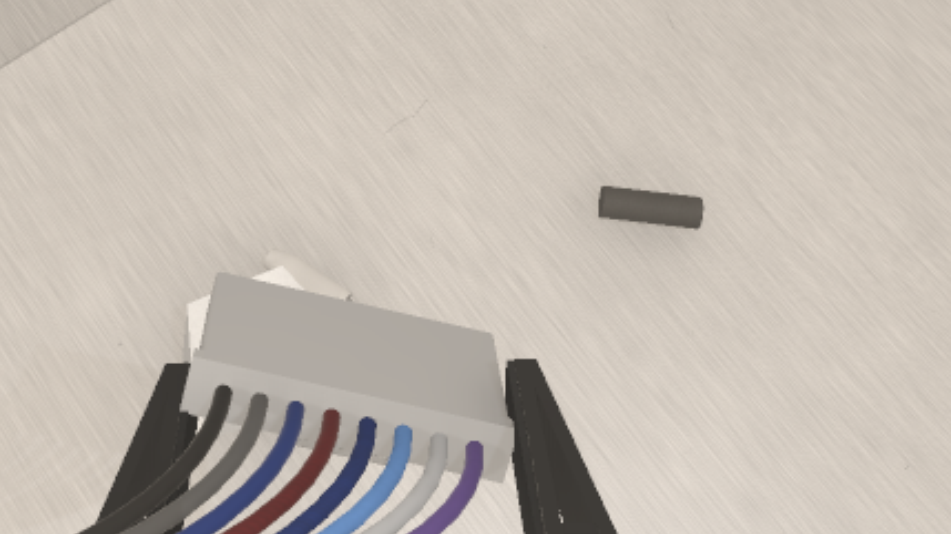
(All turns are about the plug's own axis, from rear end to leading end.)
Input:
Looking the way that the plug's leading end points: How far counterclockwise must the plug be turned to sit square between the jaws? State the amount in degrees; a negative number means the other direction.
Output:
14
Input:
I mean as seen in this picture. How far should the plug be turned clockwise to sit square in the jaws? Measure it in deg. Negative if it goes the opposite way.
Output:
-14
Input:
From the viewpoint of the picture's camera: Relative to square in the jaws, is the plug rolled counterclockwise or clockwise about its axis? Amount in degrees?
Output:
14° clockwise
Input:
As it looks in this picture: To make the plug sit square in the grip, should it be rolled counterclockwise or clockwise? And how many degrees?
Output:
14° counterclockwise
